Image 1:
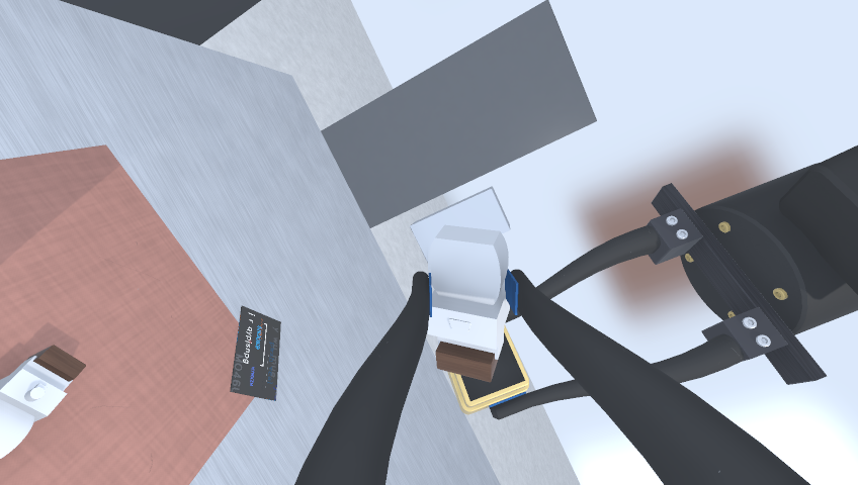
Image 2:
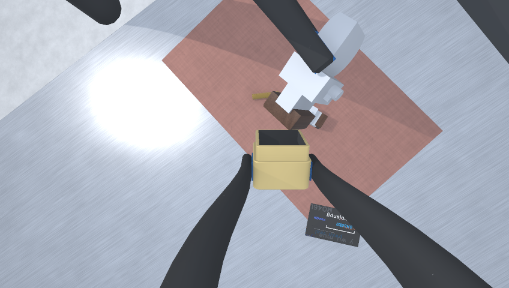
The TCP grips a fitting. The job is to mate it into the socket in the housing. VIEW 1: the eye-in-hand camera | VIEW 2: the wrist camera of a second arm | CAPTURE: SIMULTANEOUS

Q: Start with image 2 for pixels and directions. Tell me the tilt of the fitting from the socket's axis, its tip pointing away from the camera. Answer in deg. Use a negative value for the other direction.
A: 4

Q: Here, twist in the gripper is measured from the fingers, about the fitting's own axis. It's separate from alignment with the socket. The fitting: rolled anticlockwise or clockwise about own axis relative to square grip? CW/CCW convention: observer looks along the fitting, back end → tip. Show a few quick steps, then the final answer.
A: Across its tip, its midline runs from (272, 107) to (297, 129)
Square in the fingers, that would run from (270, 107) to (298, 128)
So it's rolled about 23° clockwise
So: clockwise

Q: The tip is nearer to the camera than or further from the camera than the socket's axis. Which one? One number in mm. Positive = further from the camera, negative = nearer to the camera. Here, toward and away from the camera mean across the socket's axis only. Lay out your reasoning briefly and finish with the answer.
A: Image 2: tip at (284, 118), socket at (280, 137)
Image 1: tip at (471, 356), socket at (486, 362)
Let g be the gap along the axis, d the offset away from image 2's camera, and s the offset to the right in image 2
s ≈ 1.9 mm
In image 2 it looks 11.1 mm out along the axis: 0.94 g + 0.34 d = 11.1
In image 1 it looks -6.3 mm across the axis (right is positive): -0.76 d - 0.65 s = -6.3
Solving: g = 9.4 mm, d = 6.7 mm
So: 6.7

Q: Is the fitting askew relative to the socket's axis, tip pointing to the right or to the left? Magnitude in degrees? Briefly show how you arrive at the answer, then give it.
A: Tip at (284, 118)
50 mm back along its center line: (343, 37)
If it were straight, that would be at (289, 21)
The difference has a component of 54.9 px to the right
At about 2.07 px/mm, that's 54.9 / 2.07 = 26.5 mm
Its back end leans asin(26.5 / 50) = 32° that way, so its tip points to the left
So: left, 32°

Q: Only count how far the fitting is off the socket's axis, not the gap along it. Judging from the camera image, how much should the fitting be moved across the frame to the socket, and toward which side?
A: 1.9 mm toward the left

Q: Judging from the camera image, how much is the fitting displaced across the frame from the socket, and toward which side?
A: 1.9 mm toward the right
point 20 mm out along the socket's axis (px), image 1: (491, 351)
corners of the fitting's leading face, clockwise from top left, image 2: (263, 106), (280, 108), (304, 129), (288, 130)
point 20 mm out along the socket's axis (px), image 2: (281, 102)
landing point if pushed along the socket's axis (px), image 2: (283, 133)
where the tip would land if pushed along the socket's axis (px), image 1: (470, 361)

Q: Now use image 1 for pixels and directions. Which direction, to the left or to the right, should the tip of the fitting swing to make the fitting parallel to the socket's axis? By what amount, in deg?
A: left, 3°
